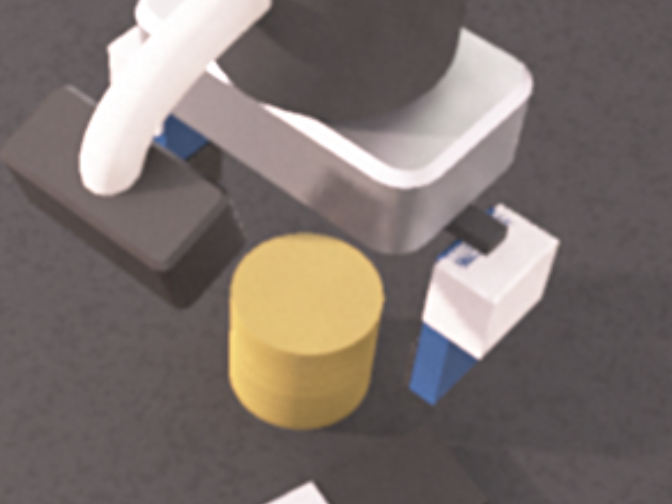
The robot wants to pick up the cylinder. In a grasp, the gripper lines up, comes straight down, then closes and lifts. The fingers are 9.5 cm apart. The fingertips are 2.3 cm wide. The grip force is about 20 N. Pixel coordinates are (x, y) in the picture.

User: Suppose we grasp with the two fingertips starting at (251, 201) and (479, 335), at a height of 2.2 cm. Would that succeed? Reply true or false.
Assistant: false
